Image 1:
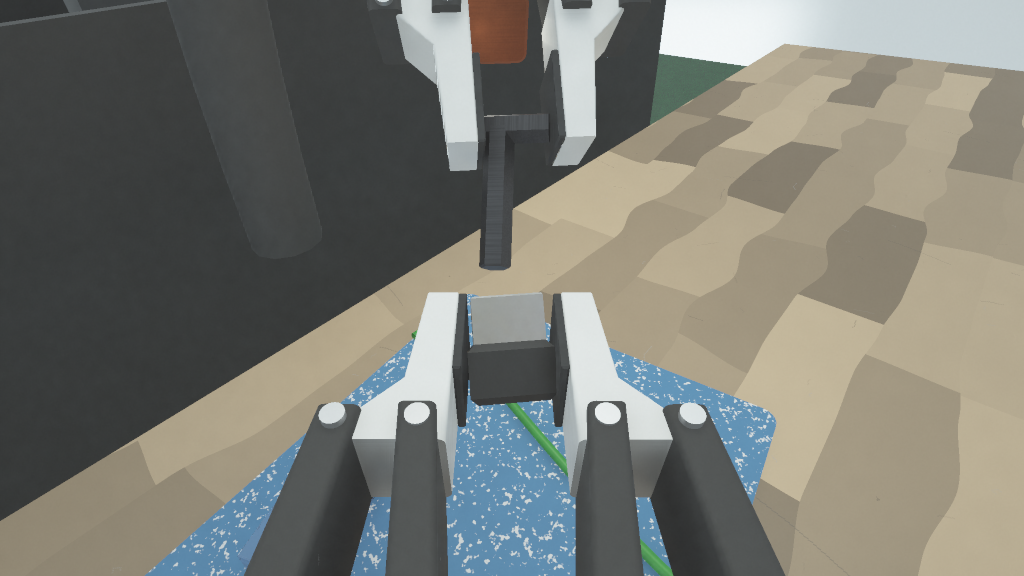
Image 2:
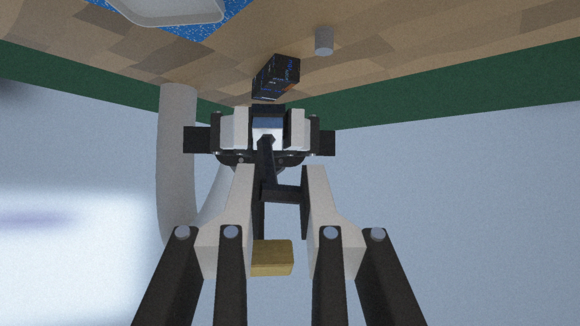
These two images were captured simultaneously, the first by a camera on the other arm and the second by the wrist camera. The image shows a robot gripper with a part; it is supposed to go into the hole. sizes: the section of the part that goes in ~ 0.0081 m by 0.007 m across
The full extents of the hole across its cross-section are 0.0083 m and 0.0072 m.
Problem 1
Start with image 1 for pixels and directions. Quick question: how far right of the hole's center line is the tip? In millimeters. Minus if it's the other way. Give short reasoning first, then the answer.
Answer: Tip at [494, 268], hole at [504, 297]
Gap along the axis ≈ 7.6 mm
Pushed straight in, it lands at [497, 298]
Its miss has a component of 7.3 px left
Scale that way ≈ 4.12 px/mm
Offset = 7.3 / 4.12 = 1.8 mm
Answer: -1.8
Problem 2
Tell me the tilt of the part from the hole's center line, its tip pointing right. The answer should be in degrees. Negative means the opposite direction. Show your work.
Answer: Tip at [494, 268]
30 mm back along its center line: [498, 154]
If it were straight, that would be at [486, 151]
The difference has a component of 12.4 px right
At about 3.9 px/mm, that's 12.4 / 3.9 = 3.2 mm
Its back end leans asin(3.2 / 30) = 6° that way, so its tip points left
Answer: -6
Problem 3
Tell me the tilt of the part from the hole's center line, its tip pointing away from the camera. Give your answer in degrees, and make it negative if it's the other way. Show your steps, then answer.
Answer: Tip at [494, 268]
30 mm back along its center line: [498, 154]
If it were straight, that would be at [486, 151]
The difference has a component of 2.4 px farther from the camera
At about 1.36 px/mm, that's 2.4 / 1.36 = 1.8 mm
Its back end leans asin(1.8 / 30) = 3° that way, so its tip points closer to the camera
Answer: -3
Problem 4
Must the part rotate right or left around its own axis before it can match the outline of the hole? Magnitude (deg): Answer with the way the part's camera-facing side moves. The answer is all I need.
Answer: 12 degrees right
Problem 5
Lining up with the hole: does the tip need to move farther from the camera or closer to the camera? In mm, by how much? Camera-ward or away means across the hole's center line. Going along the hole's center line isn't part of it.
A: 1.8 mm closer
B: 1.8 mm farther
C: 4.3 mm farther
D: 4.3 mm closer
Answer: D
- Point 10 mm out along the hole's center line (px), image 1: [501, 255]
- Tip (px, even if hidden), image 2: [264, 142]
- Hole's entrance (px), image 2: [267, 139]
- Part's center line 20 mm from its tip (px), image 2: [267, 167]
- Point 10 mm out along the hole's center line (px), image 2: [266, 151]
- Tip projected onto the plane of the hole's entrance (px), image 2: [264, 133]
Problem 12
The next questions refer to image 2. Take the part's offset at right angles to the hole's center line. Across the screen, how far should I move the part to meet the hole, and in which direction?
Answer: 1.7 mm to the right
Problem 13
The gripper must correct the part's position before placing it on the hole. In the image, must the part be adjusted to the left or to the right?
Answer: To the right
